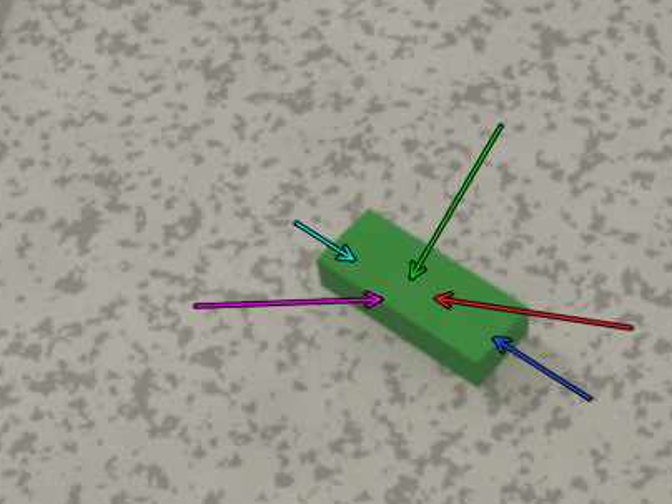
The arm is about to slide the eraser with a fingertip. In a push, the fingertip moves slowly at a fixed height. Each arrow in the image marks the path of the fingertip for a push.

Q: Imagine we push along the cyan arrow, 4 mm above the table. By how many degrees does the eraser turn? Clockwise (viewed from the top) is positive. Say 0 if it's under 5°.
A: 0
